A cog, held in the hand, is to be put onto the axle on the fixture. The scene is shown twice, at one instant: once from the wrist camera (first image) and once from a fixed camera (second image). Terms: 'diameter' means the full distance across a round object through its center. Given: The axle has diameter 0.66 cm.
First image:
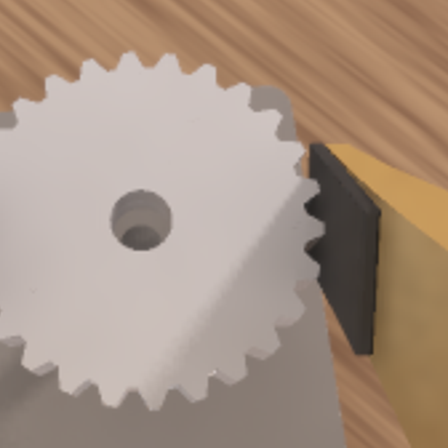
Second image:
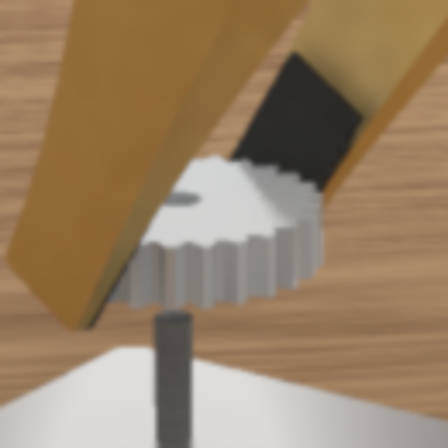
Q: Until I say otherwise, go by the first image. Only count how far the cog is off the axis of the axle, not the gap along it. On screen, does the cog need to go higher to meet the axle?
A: Yes
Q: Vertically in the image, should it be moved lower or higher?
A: Higher
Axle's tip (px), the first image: [141, 245]
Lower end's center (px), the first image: [141, 236]
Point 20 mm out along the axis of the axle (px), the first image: [139, 215]
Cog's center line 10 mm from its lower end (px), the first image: [141, 220]
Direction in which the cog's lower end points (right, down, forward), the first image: [0.02, 0.28, 0.96]
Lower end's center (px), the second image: [177, 259]
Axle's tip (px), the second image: [173, 316]
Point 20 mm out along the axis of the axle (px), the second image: [172, 203]
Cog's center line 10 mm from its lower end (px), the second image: [177, 202]
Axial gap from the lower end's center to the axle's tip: 10.3 mm
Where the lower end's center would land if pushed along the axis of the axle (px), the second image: [177, 317]
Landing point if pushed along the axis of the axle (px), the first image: [142, 250]
